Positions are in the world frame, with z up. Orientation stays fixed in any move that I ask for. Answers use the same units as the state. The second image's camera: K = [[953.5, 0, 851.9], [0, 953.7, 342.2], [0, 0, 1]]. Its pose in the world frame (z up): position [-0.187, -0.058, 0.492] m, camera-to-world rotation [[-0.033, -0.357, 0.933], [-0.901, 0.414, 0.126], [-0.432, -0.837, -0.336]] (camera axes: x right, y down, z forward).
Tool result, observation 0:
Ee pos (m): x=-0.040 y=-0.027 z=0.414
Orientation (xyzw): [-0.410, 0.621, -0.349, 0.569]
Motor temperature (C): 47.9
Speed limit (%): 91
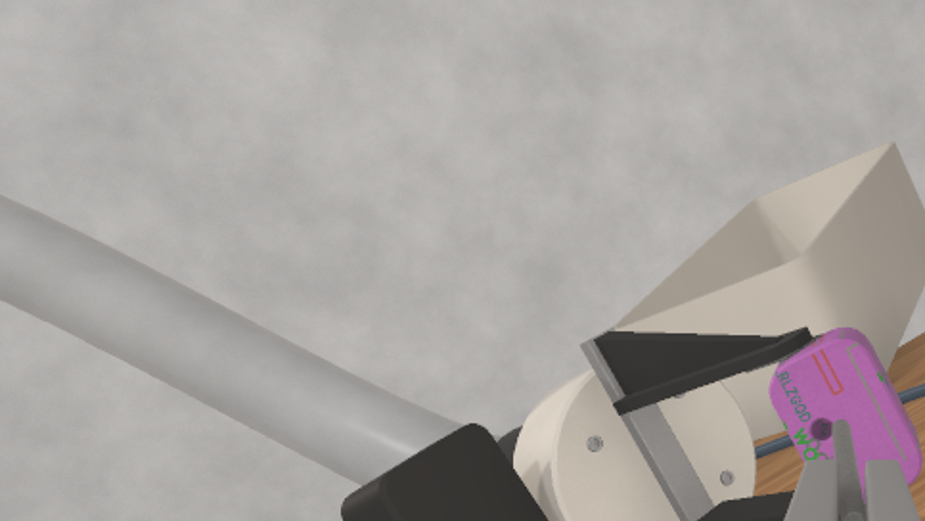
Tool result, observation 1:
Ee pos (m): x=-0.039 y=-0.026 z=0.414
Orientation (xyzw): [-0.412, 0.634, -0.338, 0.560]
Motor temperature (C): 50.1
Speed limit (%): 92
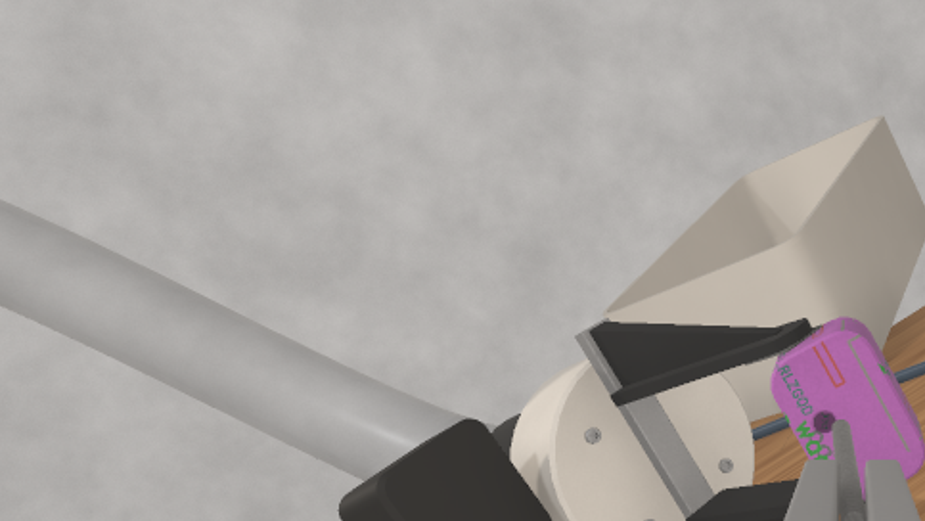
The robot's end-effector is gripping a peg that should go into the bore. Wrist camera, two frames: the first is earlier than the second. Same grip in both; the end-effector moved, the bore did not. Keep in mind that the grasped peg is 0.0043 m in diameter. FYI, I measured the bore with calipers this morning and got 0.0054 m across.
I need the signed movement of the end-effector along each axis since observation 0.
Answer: x=0.001 y=0.001 z=0.000
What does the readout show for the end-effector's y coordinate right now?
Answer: -0.026
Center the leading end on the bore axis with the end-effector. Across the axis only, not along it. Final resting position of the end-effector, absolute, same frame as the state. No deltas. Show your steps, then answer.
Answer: Now at x=-0.039 y=-0.026 z=0.414
Move by x=0.000 y=0.005 z=0.000
x: -0.039 + 0.000 = -0.039
y: -0.026 + 0.005 = -0.021
z: 0.414 + 0.000 = 0.414
Final answer: x=-0.039 y=-0.021 z=0.414
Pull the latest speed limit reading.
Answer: 92%
